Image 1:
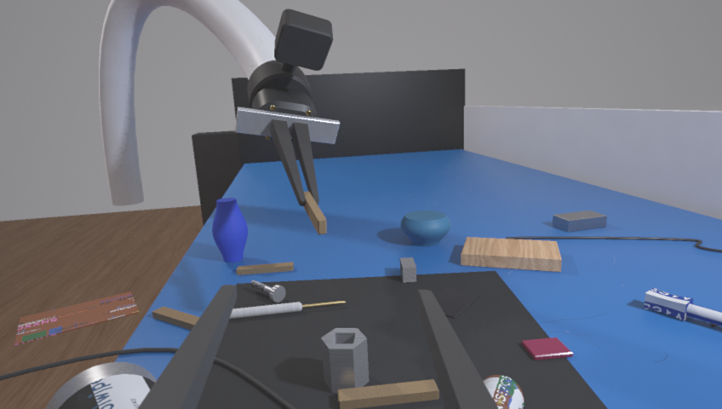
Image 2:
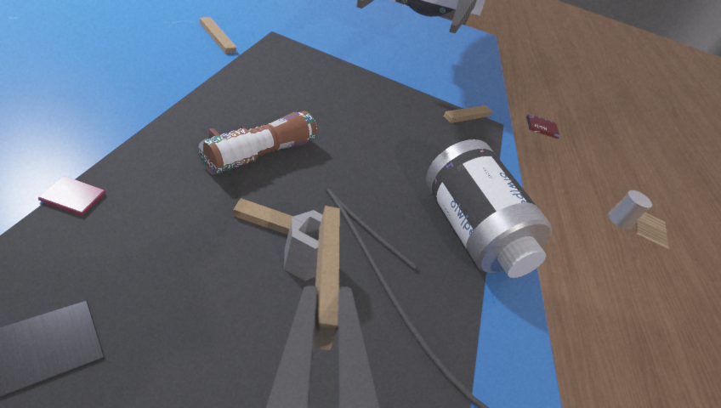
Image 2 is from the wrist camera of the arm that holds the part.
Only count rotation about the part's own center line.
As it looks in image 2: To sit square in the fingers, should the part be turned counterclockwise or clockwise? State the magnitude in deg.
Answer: counterclockwise, 10.5°
